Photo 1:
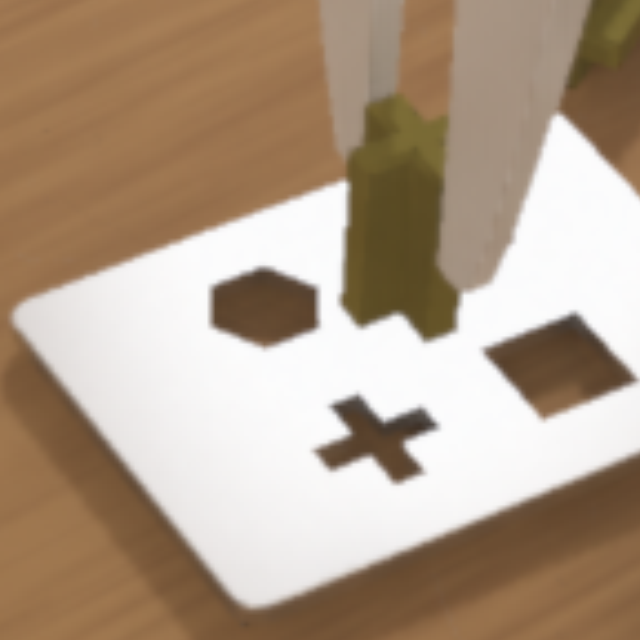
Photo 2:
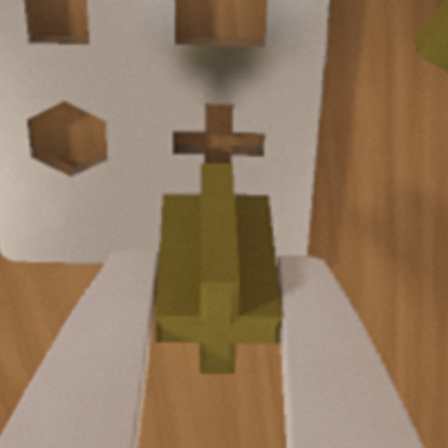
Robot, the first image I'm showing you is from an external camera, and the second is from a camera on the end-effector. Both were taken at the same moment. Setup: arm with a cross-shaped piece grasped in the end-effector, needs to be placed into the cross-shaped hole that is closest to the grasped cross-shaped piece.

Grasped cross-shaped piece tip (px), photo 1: [406, 301]
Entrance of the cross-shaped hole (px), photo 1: [376, 438]
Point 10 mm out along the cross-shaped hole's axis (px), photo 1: [379, 389]
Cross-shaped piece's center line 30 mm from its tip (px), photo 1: [418, 149]
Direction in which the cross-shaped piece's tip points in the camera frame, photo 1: [-0.09, 0.66, 0.74]
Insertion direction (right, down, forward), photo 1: [-0.08, 0.69, 0.72]
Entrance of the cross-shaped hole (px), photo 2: [218, 143]
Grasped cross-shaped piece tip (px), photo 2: [215, 202]
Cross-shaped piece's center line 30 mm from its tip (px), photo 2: [218, 321]
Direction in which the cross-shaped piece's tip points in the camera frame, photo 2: [0.00, -0.52, 0.85]
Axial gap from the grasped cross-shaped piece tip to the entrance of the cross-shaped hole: 2.58 cm
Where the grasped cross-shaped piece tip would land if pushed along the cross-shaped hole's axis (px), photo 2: [218, 129]
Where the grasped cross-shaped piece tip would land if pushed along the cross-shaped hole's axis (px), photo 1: [397, 429]
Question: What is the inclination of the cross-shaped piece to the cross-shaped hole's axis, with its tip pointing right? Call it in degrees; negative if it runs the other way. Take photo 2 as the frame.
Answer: -2
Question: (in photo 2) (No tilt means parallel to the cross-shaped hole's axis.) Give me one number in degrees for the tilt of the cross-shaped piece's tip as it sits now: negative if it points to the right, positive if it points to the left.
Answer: +2°
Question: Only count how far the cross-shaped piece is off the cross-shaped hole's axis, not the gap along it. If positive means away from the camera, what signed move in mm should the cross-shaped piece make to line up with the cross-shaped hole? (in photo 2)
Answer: +3.7 mm
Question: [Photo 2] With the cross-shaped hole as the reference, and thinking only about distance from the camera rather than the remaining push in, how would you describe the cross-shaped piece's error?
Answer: Closer to the camera than the target
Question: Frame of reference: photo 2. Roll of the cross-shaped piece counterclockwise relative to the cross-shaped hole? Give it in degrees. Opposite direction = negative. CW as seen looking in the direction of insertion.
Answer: -1
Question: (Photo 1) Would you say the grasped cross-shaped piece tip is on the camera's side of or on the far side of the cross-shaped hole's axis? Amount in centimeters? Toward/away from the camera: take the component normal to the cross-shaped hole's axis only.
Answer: Far side, 0.21 cm
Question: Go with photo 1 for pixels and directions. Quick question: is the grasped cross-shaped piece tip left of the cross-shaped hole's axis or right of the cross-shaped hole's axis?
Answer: Right
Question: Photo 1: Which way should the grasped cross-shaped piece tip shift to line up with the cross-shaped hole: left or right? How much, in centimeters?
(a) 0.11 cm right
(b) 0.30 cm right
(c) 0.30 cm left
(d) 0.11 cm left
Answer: c
